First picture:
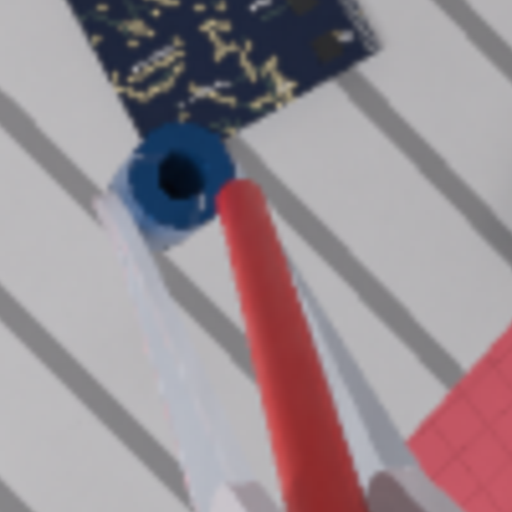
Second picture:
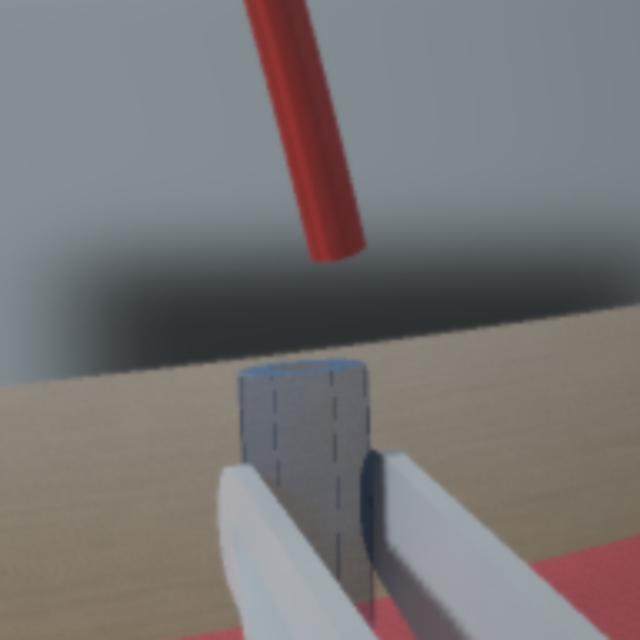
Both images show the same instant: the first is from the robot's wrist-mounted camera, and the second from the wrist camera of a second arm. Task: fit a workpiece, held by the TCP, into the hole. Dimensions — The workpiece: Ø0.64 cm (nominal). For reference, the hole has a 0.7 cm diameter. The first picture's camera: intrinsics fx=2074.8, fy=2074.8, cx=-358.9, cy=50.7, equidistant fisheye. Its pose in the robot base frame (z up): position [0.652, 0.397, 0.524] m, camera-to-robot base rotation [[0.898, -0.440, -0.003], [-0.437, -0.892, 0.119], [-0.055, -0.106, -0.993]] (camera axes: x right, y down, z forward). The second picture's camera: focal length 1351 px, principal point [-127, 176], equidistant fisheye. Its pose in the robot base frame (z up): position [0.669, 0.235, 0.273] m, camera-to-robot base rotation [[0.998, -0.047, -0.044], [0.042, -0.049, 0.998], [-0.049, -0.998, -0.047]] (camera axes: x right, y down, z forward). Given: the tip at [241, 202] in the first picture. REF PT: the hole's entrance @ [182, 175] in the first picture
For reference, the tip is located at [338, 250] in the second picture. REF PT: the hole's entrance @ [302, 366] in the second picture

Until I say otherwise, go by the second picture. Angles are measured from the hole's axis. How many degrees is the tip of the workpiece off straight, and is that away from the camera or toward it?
17.3°, away from the camera
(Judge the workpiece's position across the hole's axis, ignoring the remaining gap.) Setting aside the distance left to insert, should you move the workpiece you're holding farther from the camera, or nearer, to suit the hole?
Farther
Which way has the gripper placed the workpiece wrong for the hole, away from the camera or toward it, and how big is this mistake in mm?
Toward the camera, 6.4 mm.
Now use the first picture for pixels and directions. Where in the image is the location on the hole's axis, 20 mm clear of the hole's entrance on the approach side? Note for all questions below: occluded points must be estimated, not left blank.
[203, 154]
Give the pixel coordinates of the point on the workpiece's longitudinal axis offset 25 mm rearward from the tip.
[253, 246]
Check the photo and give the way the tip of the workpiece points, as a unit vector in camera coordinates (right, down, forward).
[0.22, -0.14, 0.97]
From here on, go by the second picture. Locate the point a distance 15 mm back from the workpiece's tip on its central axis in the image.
[306, 120]
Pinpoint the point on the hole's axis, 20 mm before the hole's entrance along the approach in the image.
[290, 191]
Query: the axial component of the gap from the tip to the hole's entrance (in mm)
13.0
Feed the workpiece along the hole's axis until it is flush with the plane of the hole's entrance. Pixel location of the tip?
[345, 369]
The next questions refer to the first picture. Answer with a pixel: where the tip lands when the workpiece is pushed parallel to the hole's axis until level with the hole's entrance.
[226, 213]
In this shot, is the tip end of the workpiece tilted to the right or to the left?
It's tilted to the right.
